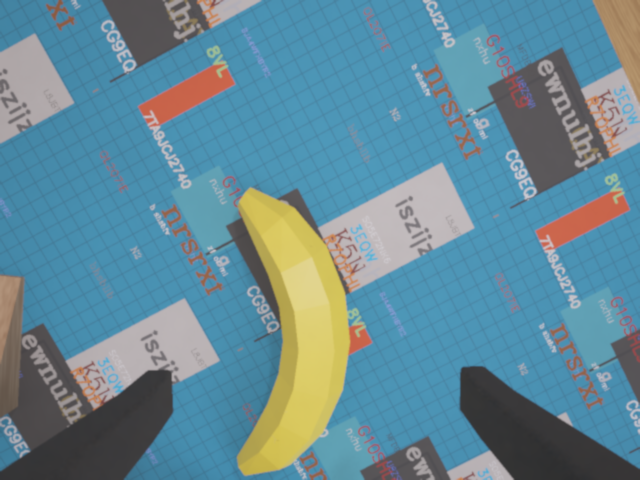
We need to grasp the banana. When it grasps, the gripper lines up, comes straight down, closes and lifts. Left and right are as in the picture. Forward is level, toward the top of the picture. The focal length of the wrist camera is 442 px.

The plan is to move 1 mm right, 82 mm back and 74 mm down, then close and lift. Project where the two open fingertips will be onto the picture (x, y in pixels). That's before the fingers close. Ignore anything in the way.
(221, 479) and (412, 476)

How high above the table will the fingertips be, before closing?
10 mm

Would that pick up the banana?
No

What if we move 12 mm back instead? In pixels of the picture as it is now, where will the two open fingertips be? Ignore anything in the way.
(173, 424) and (458, 421)

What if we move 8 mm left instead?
(151, 392) and (438, 389)
